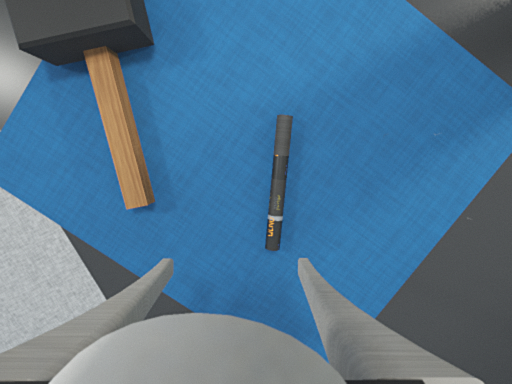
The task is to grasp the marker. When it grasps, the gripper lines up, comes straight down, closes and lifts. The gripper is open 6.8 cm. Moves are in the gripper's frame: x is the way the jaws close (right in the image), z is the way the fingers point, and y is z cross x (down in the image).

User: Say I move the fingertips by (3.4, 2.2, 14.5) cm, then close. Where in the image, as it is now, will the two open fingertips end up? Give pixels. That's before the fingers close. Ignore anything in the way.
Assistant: (244, 231) and (307, 231)

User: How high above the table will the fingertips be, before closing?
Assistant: 0.7 cm

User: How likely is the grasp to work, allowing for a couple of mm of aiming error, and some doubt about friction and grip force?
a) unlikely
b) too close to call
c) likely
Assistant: c
